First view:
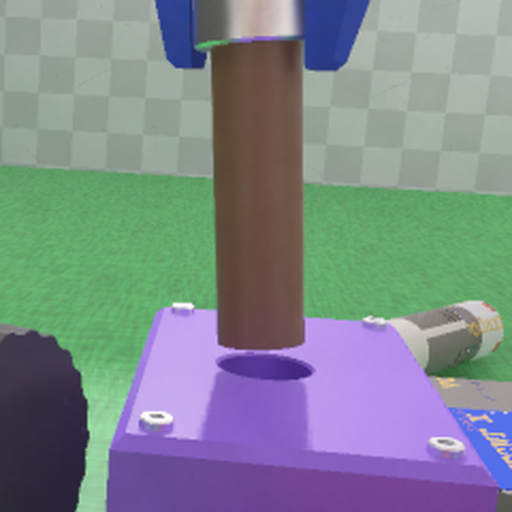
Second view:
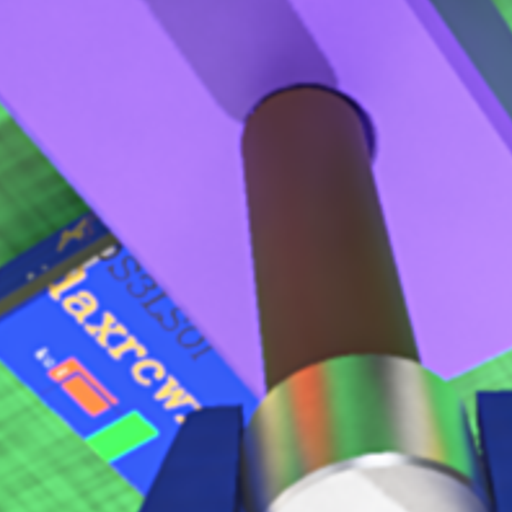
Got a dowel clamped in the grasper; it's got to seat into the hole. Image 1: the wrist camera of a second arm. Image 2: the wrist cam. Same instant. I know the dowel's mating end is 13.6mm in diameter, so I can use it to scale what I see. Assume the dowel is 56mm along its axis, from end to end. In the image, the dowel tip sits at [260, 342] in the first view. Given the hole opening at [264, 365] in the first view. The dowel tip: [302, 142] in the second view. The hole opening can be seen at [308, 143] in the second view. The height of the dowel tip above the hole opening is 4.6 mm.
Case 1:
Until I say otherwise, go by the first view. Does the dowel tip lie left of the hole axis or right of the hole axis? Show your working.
Tip at [260, 342], hole at [264, 365]
Gap along the axis ≈ 4.6 mm
Pushed straight in, it lands at [258, 370]
Its miss has a component of 6.3 px left
Scale that way ≈ 6.34 px/mm
Offset = 6.3 / 6.34 = 1.0 mm
=> Left
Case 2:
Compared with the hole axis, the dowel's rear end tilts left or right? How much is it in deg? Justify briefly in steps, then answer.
Tip at [260, 342]
30 mm back along its center line: [257, 148]
If it were straight, that would be at [278, 149]
The difference has a component of 20.9 px left
At about 6.7 px/mm, that's 20.9 / 6.7 = 3.1 mm
Its rear end leans asin(3.1 / 30) = 6° that way, so its tip points right
=> Left, 6°
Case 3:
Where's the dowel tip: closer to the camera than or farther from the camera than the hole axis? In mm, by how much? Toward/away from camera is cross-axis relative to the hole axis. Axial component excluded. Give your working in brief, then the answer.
The first view: tip at [260, 342], hole at [264, 365]
The second view: tip at [302, 142], hole at [308, 143]
Let g be the gap along the axis, d the offset away from the first view's camera, and s the offset to the right in the first view
s ≈ -1.0 mm
In the first view it looks 3.6 mm out along the axis: 0.96 g + 0.27 d = 3.6
In the second view it looks -0.1 mm out along the axis: 0.54 g + 0.71 d + 0.45 s = -0.1
Solving: g = 4.6 mm, d = -3.0 mm
=> Closer, 3.0 mm
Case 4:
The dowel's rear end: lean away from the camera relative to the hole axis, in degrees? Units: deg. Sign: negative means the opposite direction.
3
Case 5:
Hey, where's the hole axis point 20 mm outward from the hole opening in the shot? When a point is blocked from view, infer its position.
[276, 243]
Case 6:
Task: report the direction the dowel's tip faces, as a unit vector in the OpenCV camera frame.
[0.05, 0.98, 0.18]
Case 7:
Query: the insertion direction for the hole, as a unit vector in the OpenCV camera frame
[-0.04, 0.97, 0.25]
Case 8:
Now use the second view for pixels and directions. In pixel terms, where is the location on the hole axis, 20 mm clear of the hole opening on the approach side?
[305, 251]
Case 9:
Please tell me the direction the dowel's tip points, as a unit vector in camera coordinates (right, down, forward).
[-0.13, -0.42, 0.90]
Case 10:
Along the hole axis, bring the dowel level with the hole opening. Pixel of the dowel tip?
[303, 119]
